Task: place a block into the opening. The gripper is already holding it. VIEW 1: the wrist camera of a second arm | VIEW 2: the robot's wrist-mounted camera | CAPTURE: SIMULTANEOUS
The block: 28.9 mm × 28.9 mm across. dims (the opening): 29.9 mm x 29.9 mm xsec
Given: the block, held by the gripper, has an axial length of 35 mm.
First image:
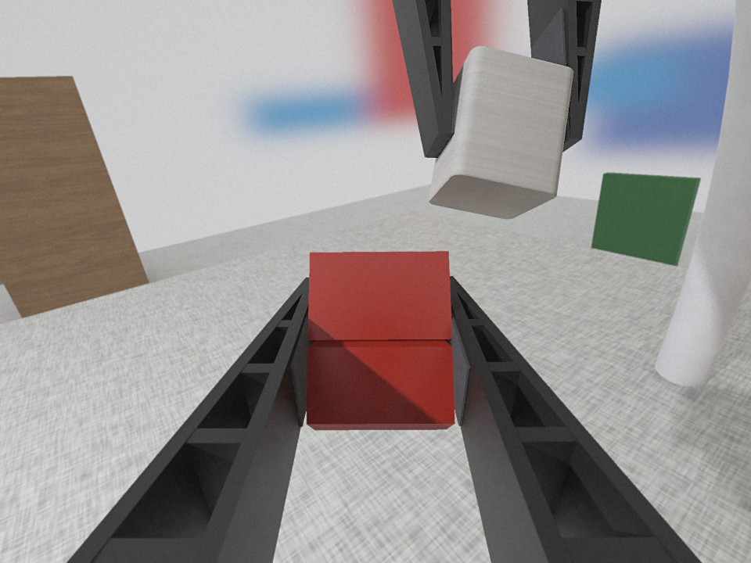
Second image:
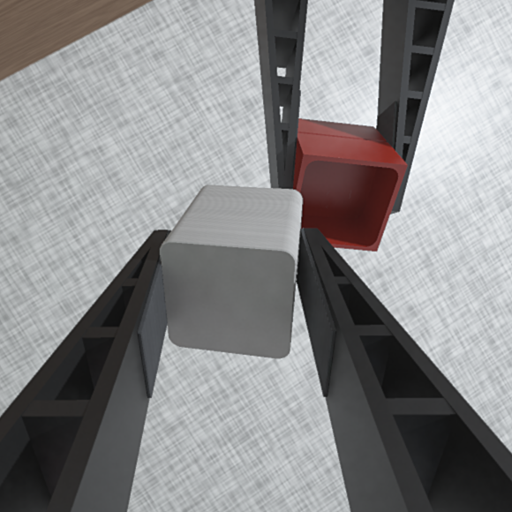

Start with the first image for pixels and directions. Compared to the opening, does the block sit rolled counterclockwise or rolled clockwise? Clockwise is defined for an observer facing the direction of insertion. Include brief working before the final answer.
Across its leading end, its midline runs from x=438, y=190 to x=532, y=209
Matched to the opening, that would run from x=436, y=192 to x=535, y=207
So it's rolled about 7° counterclockwise
Answer: Counterclockwise

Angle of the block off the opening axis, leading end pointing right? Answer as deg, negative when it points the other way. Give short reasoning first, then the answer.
Leading end at x=485, y=199
30 mm back along its center line: x=500, y=102
If it were straight, that would be at x=480, y=105
The difference has a component of 19.0 px right
At about 3.46 px/mm, that's 19.0 / 3.46 = 5.5 mm
Its rear end leans asin(5.5 / 30) = 11° that way, so its leading end points left
Answer: -11

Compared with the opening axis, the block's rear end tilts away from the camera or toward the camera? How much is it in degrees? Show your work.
Leading end at x=485, y=199
30 mm back along its center line: x=500, y=102
If it were straight, that would be at x=480, y=105
The difference has a component of 2.6 px toward the camera
At about 2.09 px/mm, that's 2.6 / 2.09 = 1.2 mm
Its rear end leans asin(1.2 / 30) = 2° that way, so its leading end points away from the camera
Answer: Toward, 2°

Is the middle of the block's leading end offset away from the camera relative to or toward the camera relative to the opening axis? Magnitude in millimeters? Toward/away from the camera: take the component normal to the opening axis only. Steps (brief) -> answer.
The first image: leading end at x=485, y=199, opening at x=379, y=265
The second image: leading end at x=249, y=233, opening at x=342, y=206
Let g be the gap along the axis, d the offset away from the first image's camera, and s the offset to the right in the first image
s ≈ 30.6 mm
In the first image it looks 18.8 mm out along the axis: 0.98 g - 0.19 d + 0.03 s = 18.8
In the second image it looks -3.5 mm out along the axis: 0.51 g + 0.63 d - 0.58 s = -3.5
Solving: g = 19.6 mm, d = 6.8 mm
Answer: Away, 6.8 mm
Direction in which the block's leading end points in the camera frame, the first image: [-0.17, 0.98, -0.08]
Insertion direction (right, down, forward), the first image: [0.01, 0.99, -0.15]
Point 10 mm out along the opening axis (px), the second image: x=349, y=221
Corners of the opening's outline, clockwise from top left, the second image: x=307, y=159, x=401, y=169, x=374, y=248, x=290, y=239
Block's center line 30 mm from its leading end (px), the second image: x=230, y=291
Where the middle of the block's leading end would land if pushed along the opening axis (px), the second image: x=248, y=202
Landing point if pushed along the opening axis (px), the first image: x=489, y=265

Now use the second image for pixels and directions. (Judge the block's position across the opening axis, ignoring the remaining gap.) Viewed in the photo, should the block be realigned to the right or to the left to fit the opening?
Right

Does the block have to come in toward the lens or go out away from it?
out

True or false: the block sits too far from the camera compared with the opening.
False
